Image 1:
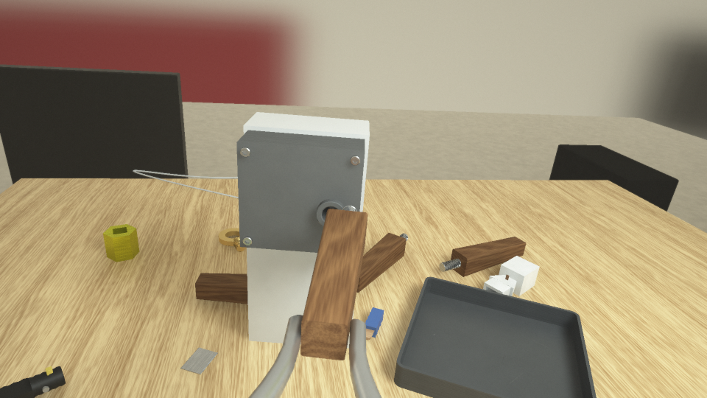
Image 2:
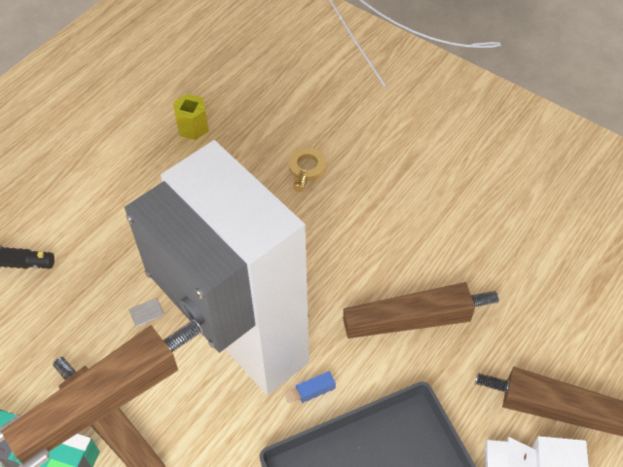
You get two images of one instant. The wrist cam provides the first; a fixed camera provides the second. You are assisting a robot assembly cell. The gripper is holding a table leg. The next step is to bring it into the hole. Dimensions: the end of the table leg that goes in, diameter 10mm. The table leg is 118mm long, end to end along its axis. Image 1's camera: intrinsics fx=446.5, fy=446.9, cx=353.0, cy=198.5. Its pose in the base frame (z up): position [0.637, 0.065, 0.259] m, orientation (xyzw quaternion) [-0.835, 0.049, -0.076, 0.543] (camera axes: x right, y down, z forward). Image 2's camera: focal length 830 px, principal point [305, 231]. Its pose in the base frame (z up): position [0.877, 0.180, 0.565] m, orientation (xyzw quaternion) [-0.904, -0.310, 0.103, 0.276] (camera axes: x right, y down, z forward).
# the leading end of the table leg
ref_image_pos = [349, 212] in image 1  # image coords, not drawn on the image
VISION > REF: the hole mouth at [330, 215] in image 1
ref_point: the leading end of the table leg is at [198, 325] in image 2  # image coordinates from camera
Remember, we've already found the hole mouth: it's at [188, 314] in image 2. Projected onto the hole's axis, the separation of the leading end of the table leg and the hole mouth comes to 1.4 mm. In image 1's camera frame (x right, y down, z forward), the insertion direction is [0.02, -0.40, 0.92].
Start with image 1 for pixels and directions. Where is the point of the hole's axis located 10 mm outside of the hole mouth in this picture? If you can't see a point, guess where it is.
[329, 222]

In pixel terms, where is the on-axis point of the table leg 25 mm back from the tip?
[345, 230]

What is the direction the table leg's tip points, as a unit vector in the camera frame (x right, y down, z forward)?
[0.08, -0.39, 0.92]

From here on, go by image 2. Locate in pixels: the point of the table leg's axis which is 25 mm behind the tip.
[161, 350]

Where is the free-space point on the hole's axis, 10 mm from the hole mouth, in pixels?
[175, 324]

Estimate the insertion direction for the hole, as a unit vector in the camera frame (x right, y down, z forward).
[0.75, -0.55, 0.36]

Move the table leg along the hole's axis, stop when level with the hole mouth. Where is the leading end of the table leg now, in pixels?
[200, 324]

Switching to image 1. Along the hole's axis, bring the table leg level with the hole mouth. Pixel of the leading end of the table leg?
[349, 211]

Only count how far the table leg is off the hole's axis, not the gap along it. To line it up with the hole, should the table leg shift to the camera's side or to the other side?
the other side

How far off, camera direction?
4.2 mm too close to the camera.

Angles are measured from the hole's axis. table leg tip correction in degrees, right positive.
-3.2

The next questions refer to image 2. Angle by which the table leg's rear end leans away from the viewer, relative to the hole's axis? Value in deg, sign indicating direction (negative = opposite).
1.3
